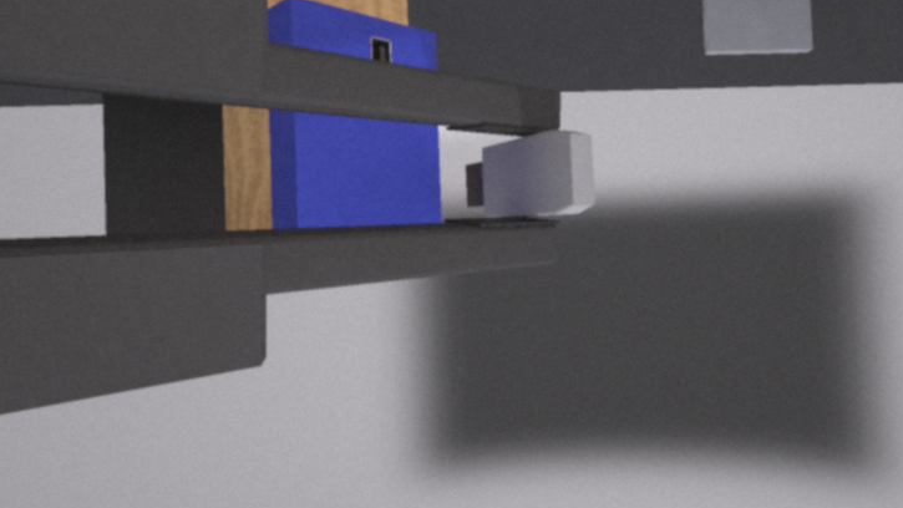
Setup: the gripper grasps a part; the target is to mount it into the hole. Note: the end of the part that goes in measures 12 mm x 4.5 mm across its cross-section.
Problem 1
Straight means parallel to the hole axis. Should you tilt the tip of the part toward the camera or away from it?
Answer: toward
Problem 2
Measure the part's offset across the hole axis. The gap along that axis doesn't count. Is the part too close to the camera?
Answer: No.
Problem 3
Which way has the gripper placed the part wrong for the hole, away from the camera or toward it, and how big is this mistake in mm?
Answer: Away from the camera, 19 mm.
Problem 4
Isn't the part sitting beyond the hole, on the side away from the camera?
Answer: Yes
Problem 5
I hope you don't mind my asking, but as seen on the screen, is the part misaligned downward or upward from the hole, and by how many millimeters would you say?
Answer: Downward, 36 mm
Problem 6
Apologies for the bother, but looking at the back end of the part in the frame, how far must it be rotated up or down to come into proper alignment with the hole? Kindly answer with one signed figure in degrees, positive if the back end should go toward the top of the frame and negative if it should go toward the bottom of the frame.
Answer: -3°
